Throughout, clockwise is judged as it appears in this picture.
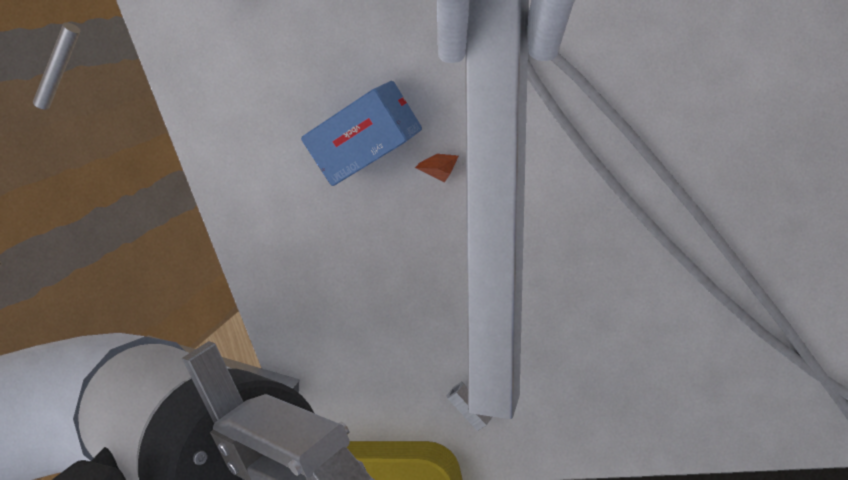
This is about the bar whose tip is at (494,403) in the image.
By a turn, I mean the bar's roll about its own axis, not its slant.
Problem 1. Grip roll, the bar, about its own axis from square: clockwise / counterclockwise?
Clockwise
